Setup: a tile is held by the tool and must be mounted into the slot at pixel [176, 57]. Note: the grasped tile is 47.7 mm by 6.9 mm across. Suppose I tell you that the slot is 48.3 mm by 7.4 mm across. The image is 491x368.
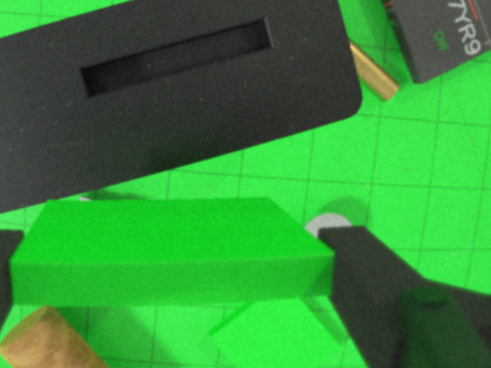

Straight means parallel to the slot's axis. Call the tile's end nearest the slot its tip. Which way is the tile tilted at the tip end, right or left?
Left
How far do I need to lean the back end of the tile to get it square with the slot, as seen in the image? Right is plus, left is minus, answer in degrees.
-3°
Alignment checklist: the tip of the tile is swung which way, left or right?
left
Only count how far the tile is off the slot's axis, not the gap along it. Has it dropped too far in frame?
Yes
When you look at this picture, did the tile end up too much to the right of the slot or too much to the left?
left
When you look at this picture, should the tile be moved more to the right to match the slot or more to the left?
right
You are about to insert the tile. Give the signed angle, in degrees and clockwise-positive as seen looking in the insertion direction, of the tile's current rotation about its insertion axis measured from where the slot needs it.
+15°
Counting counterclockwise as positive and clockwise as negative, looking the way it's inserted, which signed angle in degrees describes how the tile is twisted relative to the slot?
-15°
